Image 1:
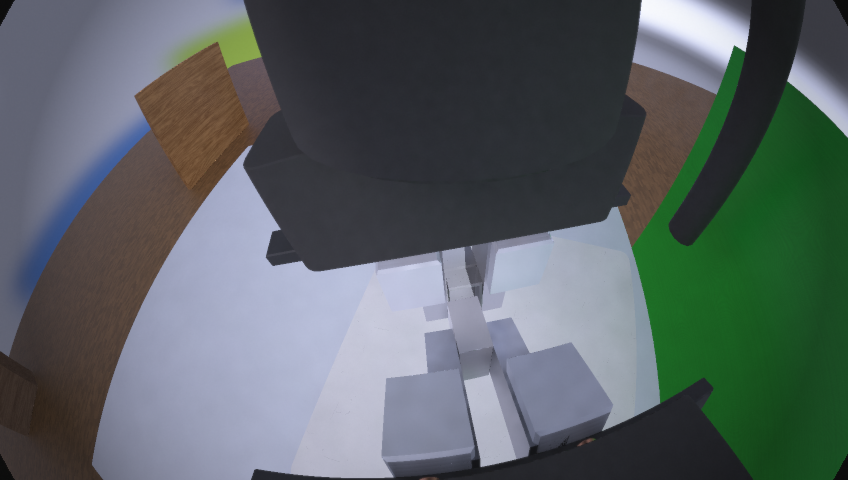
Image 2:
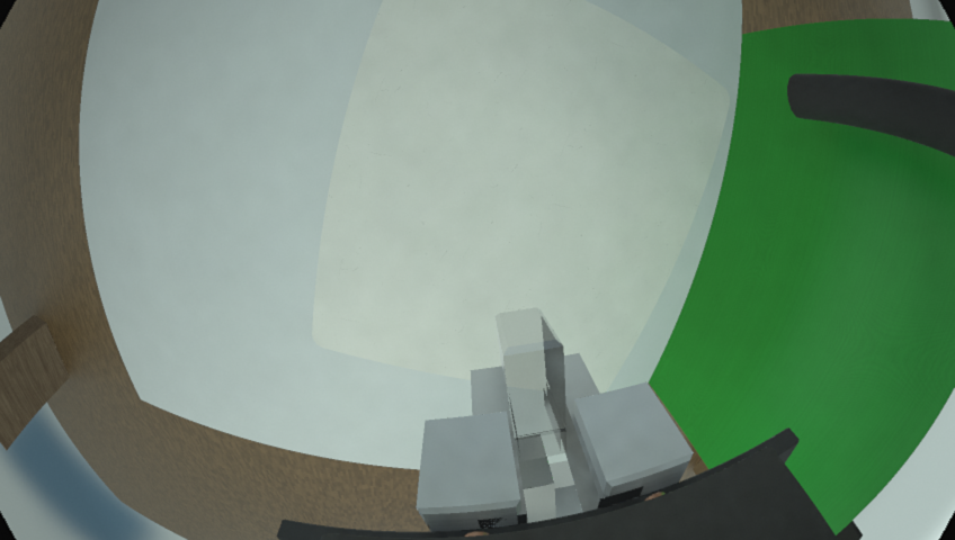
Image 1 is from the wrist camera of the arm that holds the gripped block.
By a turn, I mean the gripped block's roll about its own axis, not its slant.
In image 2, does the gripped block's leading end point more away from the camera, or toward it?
toward

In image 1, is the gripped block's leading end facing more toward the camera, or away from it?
away
